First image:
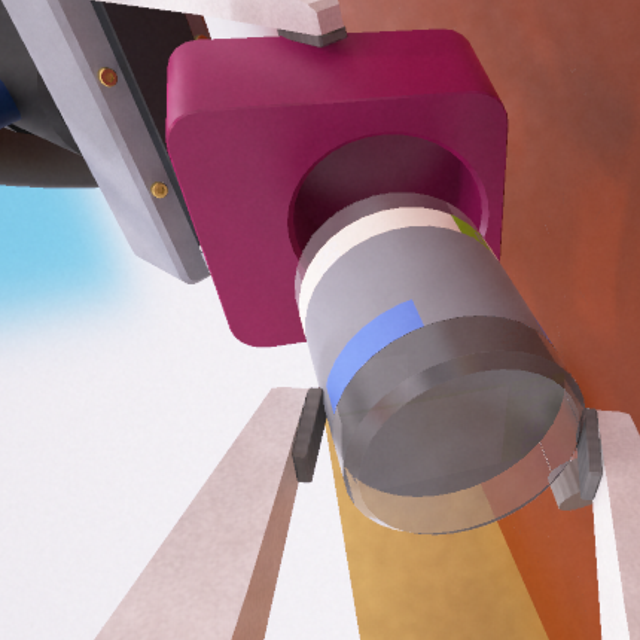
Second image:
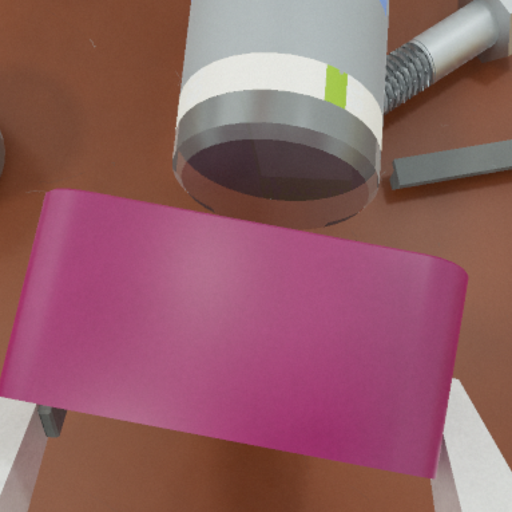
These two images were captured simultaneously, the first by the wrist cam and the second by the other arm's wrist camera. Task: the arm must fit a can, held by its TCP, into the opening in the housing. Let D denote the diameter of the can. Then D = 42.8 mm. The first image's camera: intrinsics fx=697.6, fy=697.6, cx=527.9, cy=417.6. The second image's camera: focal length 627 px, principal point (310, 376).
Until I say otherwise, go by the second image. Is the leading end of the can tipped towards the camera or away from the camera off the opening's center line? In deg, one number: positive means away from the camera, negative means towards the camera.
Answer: -5
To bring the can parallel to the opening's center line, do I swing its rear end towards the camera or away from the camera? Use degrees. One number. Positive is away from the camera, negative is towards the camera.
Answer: -5
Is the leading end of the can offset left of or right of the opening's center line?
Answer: Left
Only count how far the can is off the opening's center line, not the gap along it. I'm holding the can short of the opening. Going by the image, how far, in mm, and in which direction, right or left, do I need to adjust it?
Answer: 1.8 mm, right
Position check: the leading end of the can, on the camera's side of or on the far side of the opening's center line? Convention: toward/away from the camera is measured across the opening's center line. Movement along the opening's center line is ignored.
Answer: Camera's side
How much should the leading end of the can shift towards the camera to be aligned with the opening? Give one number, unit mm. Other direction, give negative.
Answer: -2.9
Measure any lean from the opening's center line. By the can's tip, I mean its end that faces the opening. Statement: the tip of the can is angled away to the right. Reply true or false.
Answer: true
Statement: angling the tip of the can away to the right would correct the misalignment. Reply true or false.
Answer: false
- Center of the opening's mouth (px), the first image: (392, 226)
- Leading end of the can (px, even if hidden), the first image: (394, 279)
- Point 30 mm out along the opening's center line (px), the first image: (417, 309)
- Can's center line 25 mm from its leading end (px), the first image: (425, 348)
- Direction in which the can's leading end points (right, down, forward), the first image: [-0.36, -0.67, 0.65]
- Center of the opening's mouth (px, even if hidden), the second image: (263, 293)
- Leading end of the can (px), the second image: (275, 191)
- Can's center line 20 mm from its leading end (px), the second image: (283, 104)
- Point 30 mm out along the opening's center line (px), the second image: (290, 159)
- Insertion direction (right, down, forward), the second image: [-0.19, 0.98, -0.11]
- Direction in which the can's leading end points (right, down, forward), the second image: [-0.07, 0.98, -0.18]
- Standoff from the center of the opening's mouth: 21.2 mm
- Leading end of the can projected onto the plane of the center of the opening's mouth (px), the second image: (255, 288)
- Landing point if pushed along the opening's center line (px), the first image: (378, 222)
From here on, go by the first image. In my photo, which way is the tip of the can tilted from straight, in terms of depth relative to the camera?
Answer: Away from the camera
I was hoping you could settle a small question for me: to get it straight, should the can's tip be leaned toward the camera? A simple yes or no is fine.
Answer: Yes
